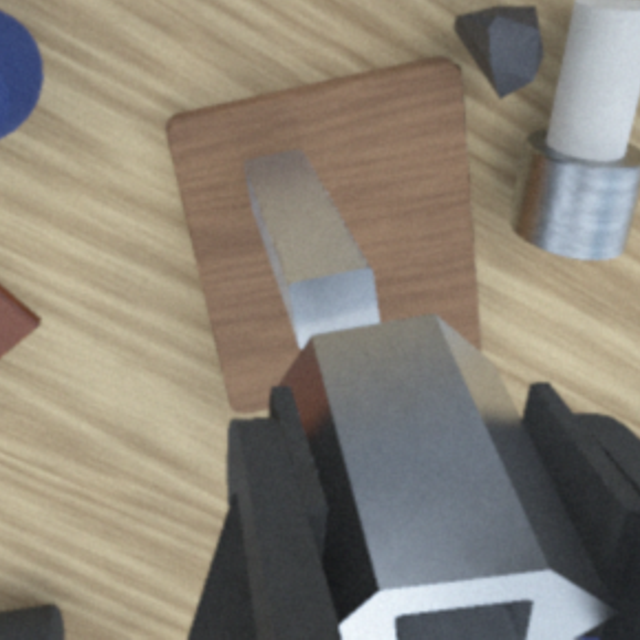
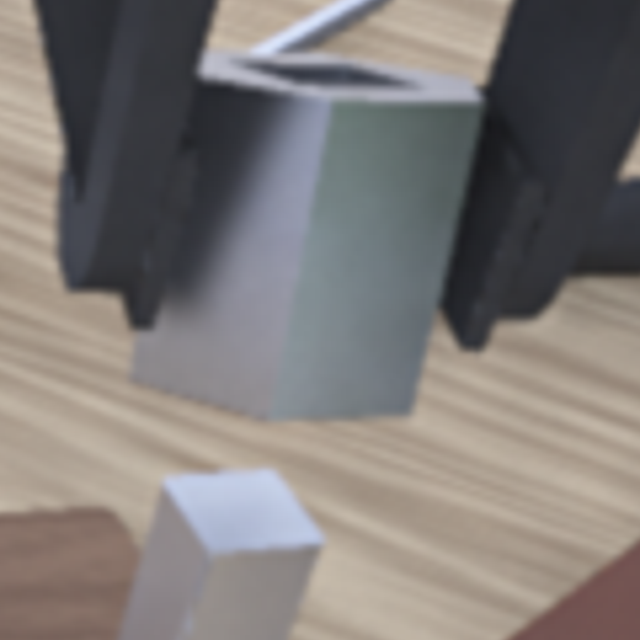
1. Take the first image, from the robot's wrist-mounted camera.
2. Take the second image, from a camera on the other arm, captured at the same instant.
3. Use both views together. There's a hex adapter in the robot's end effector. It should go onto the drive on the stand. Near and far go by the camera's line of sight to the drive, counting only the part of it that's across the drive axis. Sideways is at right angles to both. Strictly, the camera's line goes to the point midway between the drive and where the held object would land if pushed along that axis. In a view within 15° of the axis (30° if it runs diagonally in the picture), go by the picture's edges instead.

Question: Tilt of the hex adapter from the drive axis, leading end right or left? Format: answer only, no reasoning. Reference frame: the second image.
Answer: Right

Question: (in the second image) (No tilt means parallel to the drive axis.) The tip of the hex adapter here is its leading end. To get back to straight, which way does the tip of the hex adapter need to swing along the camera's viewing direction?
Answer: Away from the camera

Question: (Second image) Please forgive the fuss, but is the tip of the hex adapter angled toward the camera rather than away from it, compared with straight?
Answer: Yes

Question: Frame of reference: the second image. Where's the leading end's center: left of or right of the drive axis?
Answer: Left
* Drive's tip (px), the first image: (335, 309)
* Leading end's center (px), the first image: (377, 380)
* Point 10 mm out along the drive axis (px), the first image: (355, 354)
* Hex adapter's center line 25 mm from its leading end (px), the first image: (451, 598)
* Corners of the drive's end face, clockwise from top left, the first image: (287, 283), (372, 266), (381, 335), (300, 350)
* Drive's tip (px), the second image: (242, 509)
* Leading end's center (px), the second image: (267, 379)
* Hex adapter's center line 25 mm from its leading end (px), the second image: (320, 107)
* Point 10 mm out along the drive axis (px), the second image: (270, 425)
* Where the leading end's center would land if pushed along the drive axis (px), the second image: (227, 507)
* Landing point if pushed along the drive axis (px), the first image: (344, 311)

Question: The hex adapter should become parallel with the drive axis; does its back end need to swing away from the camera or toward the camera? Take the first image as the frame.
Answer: Toward

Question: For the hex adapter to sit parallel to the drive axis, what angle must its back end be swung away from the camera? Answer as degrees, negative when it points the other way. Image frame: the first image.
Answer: -15
